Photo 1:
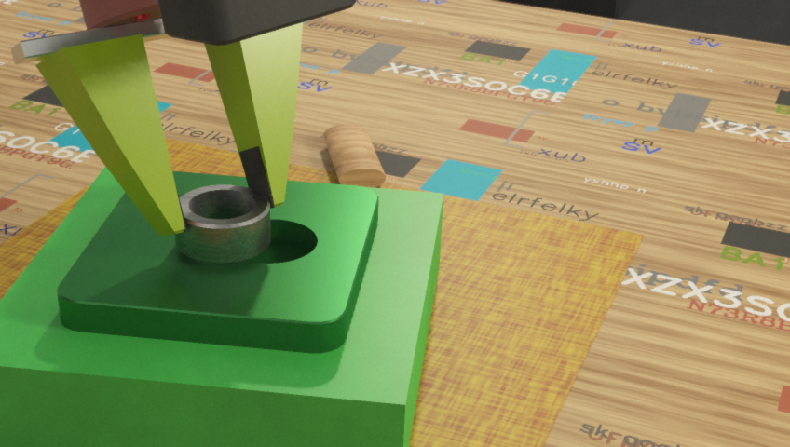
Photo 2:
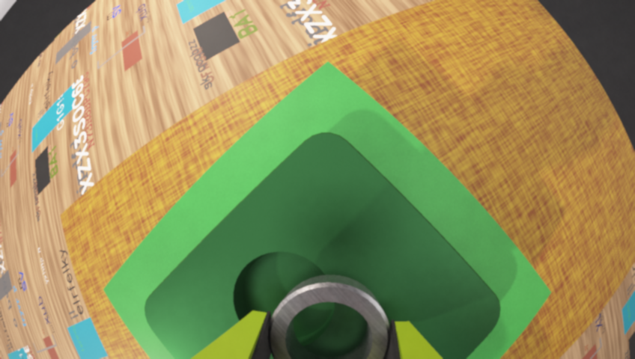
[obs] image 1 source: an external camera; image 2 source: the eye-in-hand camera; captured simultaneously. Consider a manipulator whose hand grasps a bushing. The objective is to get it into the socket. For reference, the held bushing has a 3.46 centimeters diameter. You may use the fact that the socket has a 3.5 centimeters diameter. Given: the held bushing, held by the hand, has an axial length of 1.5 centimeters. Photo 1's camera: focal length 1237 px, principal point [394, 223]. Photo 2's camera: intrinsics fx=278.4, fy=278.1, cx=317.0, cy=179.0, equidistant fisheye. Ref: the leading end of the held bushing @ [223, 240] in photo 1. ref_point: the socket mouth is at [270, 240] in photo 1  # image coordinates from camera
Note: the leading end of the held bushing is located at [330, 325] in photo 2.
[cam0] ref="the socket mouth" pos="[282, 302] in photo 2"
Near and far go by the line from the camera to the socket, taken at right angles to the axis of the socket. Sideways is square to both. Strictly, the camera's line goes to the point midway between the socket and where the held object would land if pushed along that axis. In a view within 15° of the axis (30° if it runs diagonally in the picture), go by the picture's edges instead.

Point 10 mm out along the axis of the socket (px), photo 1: [270, 216]
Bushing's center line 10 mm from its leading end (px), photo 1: [222, 215]
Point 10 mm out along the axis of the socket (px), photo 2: [275, 310]
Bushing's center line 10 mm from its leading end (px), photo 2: [329, 336]
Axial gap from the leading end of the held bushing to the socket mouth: 0.002 m
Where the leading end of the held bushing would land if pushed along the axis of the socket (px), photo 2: [330, 323]
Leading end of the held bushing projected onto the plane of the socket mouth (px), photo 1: [223, 245]
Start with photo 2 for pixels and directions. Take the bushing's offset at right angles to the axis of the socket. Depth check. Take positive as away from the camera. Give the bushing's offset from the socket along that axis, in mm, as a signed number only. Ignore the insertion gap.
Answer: +1
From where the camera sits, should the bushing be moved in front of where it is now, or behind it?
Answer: in front
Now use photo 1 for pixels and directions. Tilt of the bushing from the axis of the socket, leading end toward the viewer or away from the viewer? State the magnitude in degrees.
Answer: 0.0°
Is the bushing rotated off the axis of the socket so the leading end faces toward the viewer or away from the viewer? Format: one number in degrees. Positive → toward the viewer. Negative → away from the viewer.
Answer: 0.0
